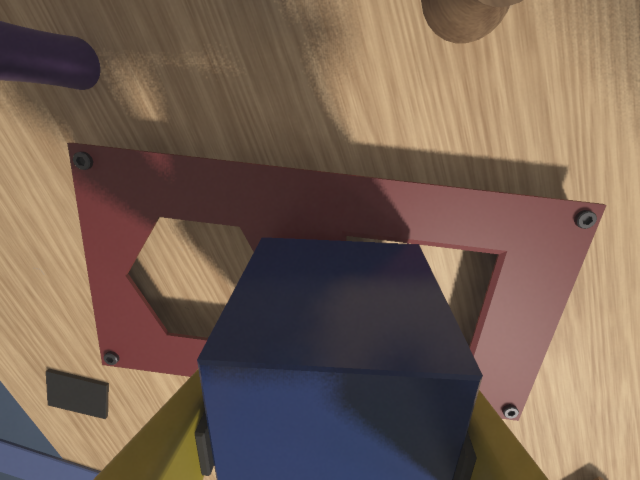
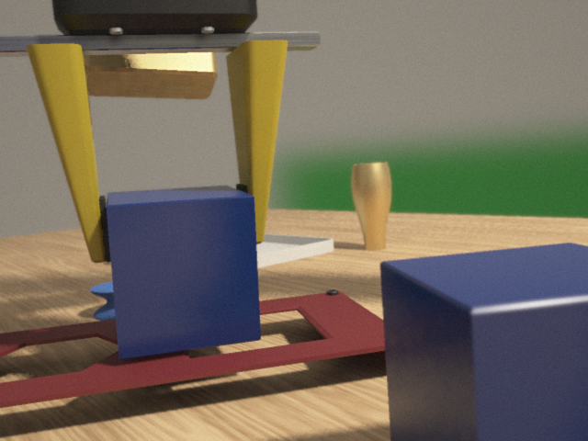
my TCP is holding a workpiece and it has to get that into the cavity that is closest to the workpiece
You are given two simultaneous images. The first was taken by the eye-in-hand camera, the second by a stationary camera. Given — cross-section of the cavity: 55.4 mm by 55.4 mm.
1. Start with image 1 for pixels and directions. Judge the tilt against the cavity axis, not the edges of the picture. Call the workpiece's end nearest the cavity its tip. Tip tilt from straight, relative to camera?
3.6° toward the camera.
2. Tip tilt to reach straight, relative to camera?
3.6° away from the camera.
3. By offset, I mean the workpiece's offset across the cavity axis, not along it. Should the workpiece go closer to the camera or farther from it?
Farther
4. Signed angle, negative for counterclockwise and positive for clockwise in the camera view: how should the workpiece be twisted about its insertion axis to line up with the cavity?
4.2°
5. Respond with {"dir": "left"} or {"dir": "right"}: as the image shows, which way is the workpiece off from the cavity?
{"dir": "left"}
